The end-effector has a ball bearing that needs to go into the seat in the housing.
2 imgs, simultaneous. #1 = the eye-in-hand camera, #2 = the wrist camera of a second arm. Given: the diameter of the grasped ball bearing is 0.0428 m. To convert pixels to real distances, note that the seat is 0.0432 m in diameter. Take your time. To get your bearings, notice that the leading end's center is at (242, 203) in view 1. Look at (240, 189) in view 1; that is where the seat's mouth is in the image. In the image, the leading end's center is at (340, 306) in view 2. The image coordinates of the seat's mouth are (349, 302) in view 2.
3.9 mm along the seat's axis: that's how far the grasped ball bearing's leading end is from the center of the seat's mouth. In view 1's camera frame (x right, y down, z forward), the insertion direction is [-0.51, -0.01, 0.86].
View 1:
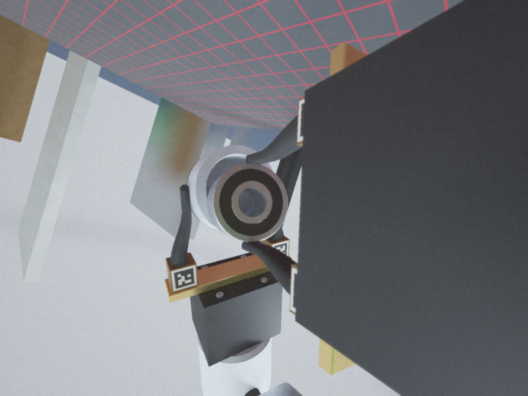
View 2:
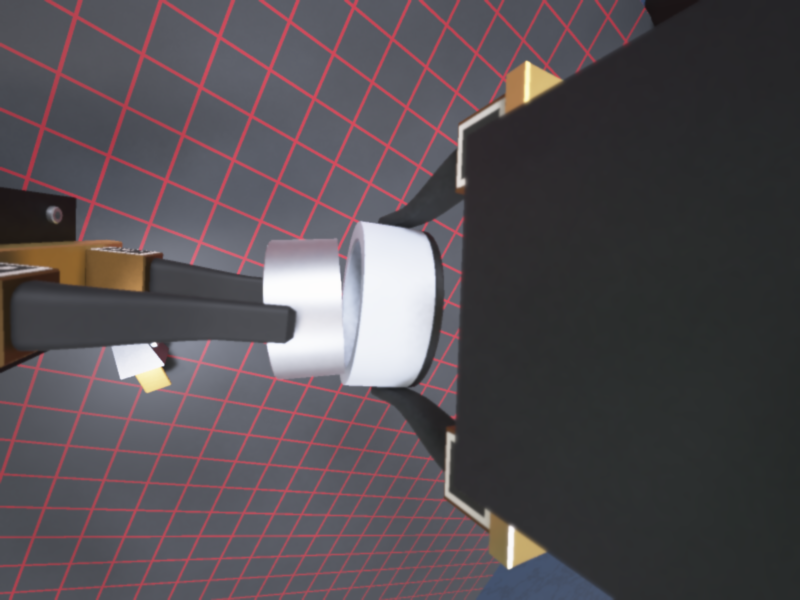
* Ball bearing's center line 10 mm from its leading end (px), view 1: (247, 202)
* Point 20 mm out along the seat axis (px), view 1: (255, 188)
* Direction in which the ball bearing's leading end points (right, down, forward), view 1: [-0.37, 0.07, 0.93]
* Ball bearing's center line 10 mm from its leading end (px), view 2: (308, 307)
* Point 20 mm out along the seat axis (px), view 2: (289, 296)
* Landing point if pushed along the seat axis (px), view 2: (352, 307)
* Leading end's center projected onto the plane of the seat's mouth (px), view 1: (239, 203)
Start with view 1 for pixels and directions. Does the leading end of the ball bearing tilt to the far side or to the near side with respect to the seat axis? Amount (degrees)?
9.1 deg to the far side
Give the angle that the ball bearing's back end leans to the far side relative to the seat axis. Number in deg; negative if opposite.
-9.1
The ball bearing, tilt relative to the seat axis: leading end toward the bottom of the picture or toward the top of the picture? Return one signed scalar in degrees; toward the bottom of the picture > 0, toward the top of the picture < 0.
4.1
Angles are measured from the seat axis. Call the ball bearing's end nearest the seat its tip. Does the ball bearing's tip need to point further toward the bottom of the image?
No
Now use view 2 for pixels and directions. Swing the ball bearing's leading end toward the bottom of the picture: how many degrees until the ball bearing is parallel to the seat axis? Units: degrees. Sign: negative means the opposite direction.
8.5
